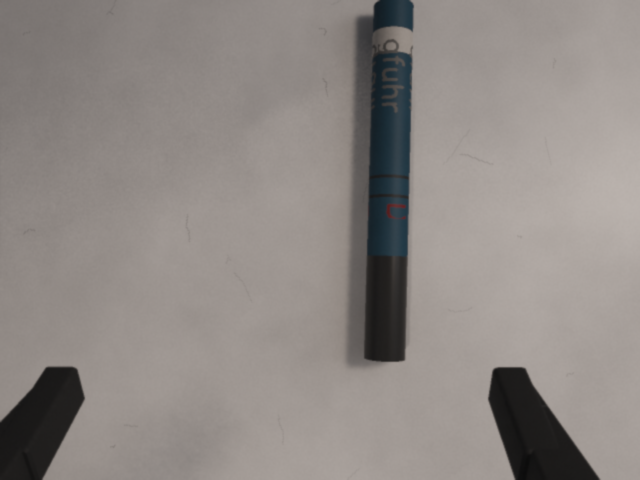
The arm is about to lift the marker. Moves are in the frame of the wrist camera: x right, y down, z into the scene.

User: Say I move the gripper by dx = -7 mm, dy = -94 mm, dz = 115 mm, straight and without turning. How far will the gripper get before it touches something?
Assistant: About 134 mm

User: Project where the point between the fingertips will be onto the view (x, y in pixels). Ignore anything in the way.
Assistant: [285, 80]

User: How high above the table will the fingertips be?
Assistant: 7 mm

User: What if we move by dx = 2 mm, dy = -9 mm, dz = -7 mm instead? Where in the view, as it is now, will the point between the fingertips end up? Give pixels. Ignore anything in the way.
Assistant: [292, 344]

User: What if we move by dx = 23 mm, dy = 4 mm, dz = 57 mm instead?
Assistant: [371, 352]
